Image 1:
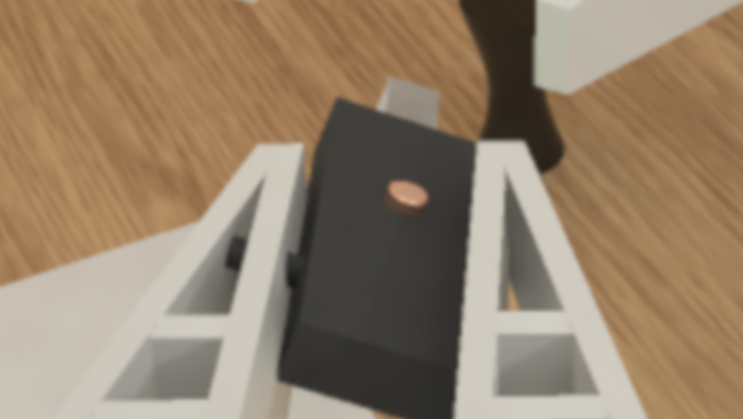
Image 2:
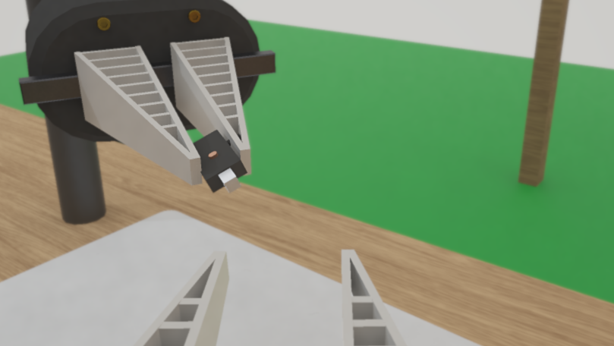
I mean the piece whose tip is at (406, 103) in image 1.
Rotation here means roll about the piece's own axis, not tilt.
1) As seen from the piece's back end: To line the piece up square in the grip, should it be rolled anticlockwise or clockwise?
anticlockwise
